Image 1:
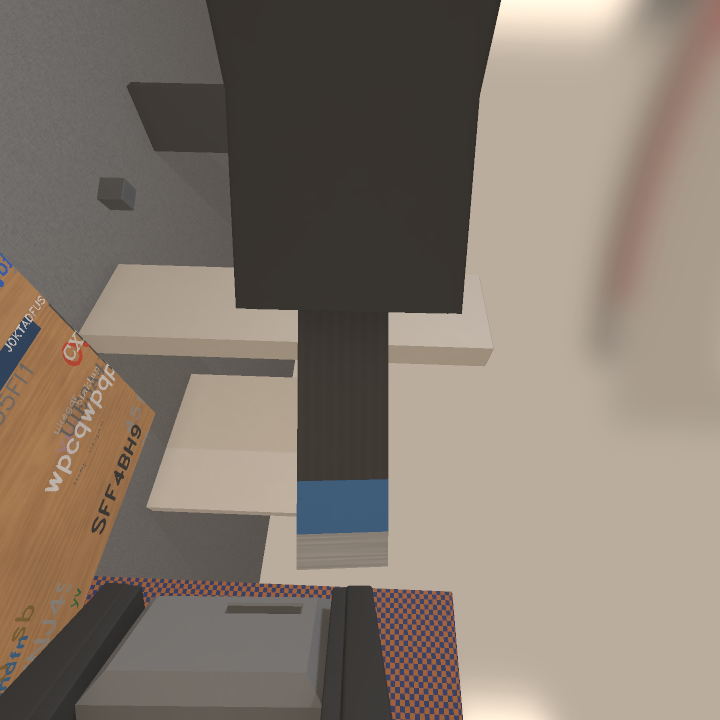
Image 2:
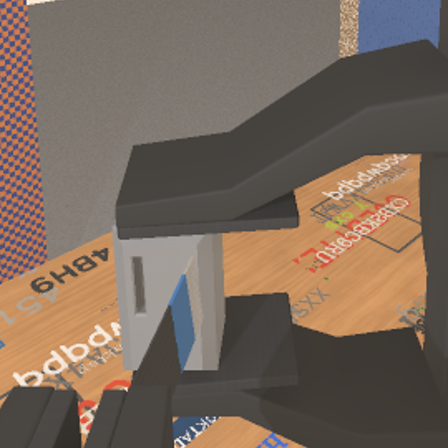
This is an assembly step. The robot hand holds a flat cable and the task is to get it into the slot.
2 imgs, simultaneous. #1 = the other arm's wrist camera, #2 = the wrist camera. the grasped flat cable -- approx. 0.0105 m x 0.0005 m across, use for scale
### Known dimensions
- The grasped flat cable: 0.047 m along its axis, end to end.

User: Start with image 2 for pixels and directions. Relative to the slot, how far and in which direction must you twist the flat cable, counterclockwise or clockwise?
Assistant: Twist it 5° clockwise.
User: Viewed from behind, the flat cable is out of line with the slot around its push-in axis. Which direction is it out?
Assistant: Counterclockwise
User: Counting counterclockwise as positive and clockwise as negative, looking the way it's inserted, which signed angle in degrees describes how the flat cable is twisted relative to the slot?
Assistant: 5°
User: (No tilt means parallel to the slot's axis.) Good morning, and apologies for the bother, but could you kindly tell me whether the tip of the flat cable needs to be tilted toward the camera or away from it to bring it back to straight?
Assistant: Away
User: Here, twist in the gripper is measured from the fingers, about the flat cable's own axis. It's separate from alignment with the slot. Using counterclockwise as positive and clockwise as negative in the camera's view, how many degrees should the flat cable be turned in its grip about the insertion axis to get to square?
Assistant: -5°
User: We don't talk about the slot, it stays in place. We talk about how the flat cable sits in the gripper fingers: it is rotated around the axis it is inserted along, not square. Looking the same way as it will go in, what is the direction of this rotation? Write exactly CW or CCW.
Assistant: CCW
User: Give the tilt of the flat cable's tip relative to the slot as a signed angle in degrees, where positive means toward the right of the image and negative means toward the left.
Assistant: +8°
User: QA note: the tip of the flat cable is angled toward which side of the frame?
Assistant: Right
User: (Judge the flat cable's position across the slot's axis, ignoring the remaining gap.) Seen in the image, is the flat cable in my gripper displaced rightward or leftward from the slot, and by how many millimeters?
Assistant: Rightward, 8.9 mm
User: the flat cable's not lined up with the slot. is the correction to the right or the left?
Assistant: to the left
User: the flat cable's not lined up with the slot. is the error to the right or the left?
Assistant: to the right
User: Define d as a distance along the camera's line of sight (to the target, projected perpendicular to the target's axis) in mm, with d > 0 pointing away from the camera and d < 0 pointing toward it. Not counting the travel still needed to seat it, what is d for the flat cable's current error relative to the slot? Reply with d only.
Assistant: -16.2
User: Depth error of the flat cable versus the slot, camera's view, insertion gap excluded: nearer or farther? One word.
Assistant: nearer
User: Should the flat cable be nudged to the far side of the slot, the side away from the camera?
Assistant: Yes
